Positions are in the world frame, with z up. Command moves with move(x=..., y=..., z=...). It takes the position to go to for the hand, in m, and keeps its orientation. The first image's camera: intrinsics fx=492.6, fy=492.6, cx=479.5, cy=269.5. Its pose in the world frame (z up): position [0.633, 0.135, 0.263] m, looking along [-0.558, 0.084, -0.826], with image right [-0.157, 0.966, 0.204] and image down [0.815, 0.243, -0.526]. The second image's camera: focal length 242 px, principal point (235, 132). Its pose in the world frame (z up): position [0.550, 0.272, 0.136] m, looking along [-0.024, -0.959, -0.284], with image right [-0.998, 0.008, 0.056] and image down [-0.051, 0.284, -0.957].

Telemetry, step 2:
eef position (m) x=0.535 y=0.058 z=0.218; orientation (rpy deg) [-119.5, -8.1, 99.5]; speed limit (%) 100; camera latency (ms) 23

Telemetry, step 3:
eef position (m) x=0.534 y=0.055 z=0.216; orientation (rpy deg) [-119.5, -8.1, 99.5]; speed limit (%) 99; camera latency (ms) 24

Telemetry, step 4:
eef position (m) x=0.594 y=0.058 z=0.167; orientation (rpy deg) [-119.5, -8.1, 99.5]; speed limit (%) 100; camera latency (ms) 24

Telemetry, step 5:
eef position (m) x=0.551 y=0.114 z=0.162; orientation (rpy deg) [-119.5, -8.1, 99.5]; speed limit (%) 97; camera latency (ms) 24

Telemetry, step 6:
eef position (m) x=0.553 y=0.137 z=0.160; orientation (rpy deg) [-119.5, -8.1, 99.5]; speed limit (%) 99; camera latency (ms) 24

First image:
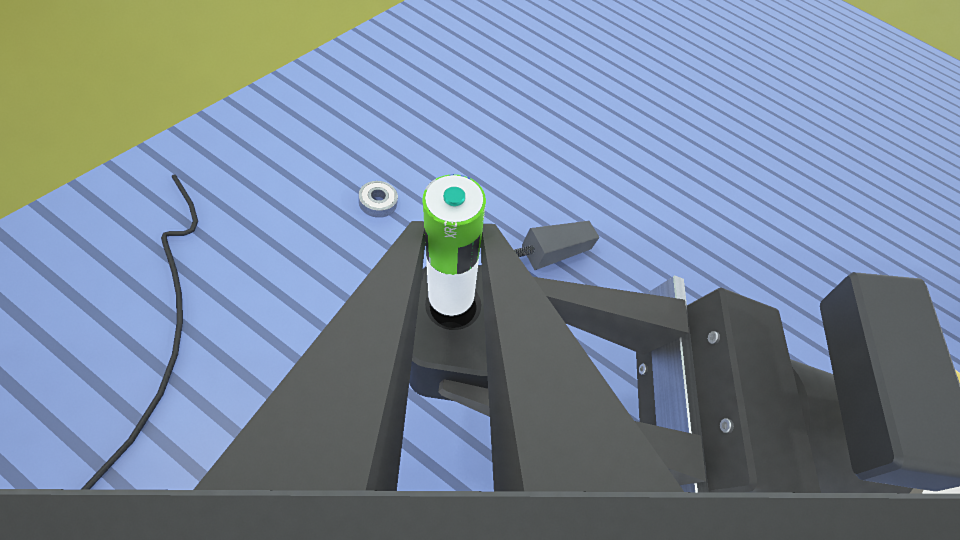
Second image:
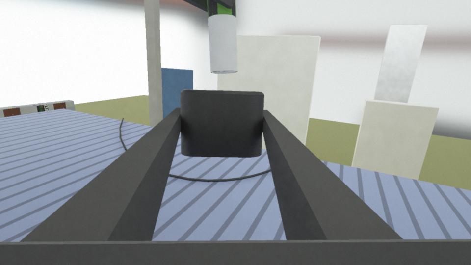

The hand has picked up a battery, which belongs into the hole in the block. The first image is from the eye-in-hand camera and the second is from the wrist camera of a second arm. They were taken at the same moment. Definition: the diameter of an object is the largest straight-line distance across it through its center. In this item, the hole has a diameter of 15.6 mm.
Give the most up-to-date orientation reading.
[-119.5, -8.1, 99.5]
